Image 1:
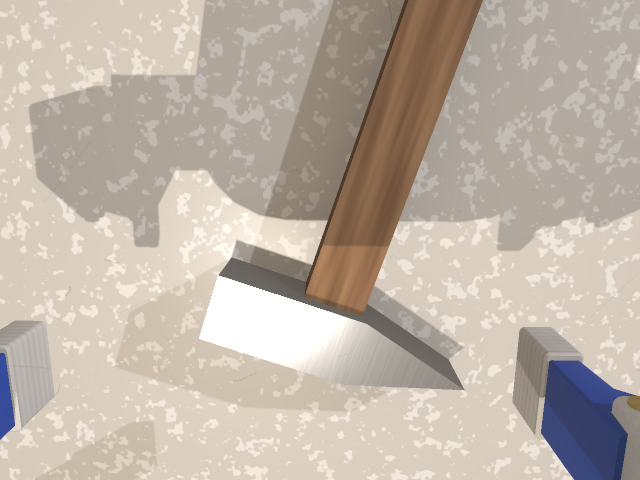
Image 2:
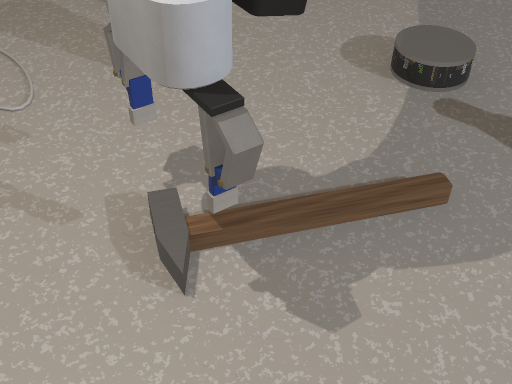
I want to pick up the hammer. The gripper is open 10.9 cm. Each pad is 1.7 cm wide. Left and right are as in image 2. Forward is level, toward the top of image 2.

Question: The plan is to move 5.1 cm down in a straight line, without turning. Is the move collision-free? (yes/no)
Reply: yes
